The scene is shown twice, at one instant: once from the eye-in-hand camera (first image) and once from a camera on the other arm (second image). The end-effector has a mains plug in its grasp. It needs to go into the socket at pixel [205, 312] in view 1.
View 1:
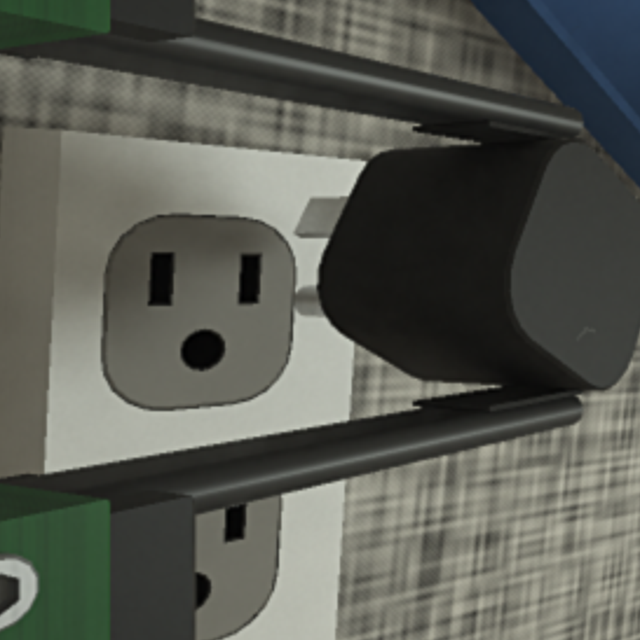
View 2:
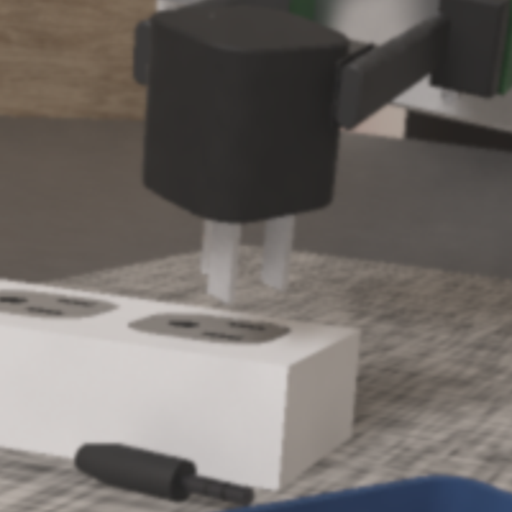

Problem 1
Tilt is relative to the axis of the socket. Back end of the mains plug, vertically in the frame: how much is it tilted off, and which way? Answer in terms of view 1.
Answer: 8.5°, up

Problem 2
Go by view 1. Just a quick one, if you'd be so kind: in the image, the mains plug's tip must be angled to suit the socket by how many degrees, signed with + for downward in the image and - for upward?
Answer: -8.5°

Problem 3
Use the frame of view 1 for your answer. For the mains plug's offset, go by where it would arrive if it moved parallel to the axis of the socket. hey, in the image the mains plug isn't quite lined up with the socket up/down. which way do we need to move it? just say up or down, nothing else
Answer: down

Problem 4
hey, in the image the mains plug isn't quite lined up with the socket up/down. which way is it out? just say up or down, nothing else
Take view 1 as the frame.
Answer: up

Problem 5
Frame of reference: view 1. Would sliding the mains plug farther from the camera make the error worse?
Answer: Yes

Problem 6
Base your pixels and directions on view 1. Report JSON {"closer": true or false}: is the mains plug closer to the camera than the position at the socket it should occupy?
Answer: {"closer": false}

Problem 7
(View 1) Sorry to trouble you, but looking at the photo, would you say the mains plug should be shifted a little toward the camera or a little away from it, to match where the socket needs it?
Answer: toward

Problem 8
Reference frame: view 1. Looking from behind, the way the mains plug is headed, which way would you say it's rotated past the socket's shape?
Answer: Clockwise.

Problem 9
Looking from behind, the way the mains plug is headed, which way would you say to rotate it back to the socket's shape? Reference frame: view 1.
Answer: Counterclockwise.

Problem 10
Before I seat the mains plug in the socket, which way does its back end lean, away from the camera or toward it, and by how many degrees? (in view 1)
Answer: Away from the camera, by 11.3 degrees.

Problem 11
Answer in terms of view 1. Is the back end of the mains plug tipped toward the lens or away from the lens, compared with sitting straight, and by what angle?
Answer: Away from the lens, 11.3°
